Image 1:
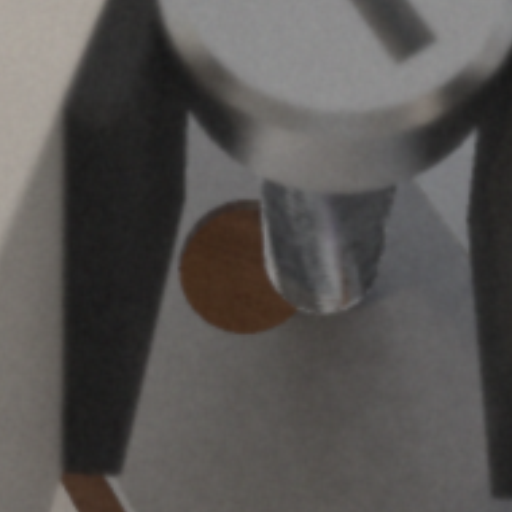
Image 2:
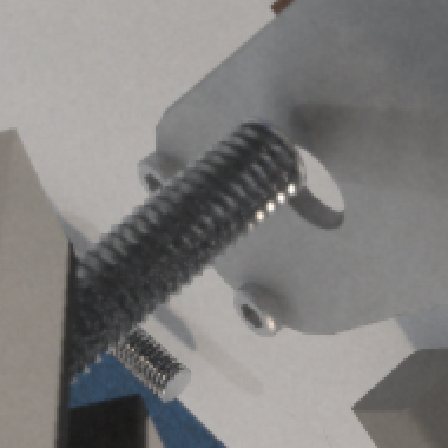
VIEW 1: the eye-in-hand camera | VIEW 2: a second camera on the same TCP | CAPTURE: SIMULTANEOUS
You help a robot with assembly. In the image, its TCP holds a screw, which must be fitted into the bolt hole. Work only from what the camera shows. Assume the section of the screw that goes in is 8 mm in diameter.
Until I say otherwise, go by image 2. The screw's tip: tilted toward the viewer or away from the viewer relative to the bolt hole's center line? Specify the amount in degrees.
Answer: 1° toward
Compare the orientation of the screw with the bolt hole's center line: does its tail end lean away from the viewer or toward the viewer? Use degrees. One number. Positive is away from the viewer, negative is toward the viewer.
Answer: 1
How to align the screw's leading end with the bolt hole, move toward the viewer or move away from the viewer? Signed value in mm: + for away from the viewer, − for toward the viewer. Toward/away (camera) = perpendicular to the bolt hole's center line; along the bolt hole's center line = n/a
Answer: 3.1
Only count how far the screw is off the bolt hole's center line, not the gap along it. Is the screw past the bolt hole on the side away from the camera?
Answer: No
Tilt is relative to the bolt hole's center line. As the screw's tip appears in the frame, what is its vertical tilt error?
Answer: Tip tilted up
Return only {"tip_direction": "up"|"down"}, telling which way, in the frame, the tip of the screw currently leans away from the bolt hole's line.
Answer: {"tip_direction": "up"}
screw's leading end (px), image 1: (323, 256)
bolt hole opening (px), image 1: (246, 265)
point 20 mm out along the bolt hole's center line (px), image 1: (250, 174)
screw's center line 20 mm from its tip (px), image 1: (329, 161)
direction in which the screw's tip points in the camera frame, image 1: [-0.06, 0.48, 0.87]
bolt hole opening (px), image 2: (306, 186)
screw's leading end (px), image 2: (275, 152)
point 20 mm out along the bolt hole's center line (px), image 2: (141, 319)
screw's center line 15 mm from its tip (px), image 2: (149, 257)
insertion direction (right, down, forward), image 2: [0.73, -0.60, 0.33]
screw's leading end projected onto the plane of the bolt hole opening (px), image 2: (291, 139)
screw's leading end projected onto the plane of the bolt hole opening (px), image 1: (321, 264)
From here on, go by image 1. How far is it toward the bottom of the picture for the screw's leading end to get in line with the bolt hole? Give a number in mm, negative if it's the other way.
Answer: 0.2
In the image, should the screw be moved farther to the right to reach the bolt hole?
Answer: No
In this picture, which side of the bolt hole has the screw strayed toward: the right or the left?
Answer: It has strayed toward the right.
